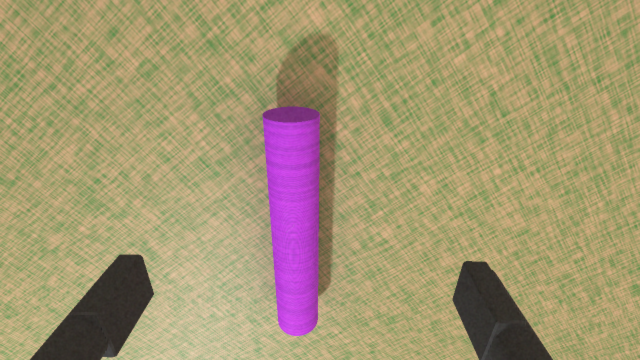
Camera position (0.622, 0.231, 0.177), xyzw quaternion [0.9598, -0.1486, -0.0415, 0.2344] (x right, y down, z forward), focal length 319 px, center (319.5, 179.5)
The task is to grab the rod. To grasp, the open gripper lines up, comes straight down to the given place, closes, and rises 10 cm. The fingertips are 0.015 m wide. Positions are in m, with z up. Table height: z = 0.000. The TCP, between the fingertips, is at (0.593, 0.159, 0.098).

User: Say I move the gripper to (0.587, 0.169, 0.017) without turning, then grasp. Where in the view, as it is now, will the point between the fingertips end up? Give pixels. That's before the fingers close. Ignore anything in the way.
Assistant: (295, 159)

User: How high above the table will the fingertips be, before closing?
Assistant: 0.017 m

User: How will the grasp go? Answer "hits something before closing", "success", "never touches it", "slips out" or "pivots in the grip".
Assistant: success

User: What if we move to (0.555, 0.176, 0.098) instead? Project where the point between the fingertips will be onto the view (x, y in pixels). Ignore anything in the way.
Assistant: (178, 265)

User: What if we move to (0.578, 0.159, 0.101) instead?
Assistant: (260, 293)

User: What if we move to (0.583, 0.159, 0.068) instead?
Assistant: (286, 229)
